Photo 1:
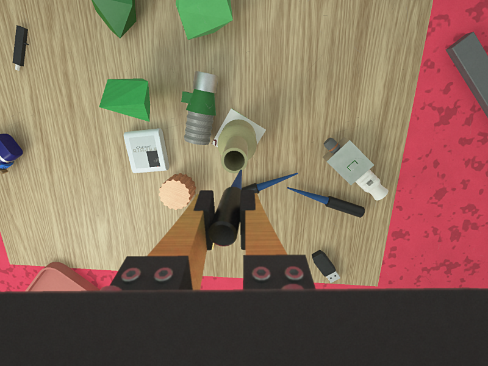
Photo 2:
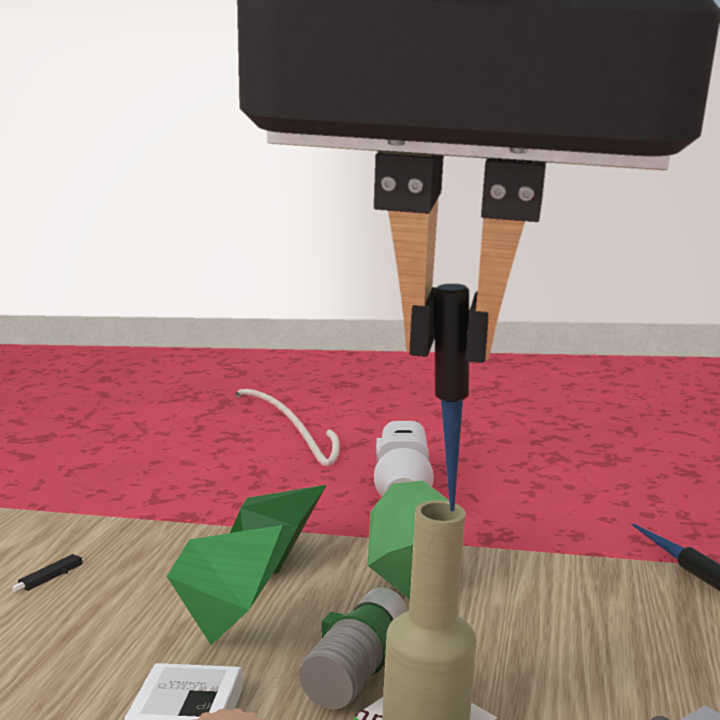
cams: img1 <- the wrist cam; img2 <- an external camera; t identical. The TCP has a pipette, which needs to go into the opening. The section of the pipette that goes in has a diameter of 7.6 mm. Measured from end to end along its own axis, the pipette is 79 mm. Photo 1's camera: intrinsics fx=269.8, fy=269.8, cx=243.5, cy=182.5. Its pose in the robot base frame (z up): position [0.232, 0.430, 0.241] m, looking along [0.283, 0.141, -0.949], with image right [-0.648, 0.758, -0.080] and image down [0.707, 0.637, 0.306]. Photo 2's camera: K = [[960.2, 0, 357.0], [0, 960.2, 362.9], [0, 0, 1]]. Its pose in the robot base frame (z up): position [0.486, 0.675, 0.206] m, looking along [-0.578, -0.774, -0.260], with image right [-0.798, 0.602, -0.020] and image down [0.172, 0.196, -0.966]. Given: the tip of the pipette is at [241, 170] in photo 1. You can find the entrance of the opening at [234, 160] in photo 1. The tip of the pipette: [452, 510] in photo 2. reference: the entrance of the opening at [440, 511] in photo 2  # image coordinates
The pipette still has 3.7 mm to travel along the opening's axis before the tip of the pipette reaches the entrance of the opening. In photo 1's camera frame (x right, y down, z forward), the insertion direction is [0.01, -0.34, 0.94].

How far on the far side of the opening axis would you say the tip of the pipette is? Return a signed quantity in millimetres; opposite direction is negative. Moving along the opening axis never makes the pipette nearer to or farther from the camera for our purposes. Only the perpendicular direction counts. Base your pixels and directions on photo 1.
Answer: 4.9
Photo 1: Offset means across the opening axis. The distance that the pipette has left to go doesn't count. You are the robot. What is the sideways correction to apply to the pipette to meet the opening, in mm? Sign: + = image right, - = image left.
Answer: -5.3 mm
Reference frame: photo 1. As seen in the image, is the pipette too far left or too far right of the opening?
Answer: Too far right
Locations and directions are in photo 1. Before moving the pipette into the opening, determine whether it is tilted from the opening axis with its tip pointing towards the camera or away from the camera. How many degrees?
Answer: Towards, 1°
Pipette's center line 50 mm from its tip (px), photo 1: [231, 203]
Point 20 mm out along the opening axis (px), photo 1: [232, 169]
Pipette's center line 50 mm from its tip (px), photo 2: [451, 373]
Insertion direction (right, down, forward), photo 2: [-0.04, 0.95, 0.31]
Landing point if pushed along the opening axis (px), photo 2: [451, 520]
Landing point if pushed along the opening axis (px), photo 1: [241, 168]
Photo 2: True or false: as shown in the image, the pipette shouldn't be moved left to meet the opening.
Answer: False
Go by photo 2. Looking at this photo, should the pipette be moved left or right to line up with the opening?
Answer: It should be moved left.
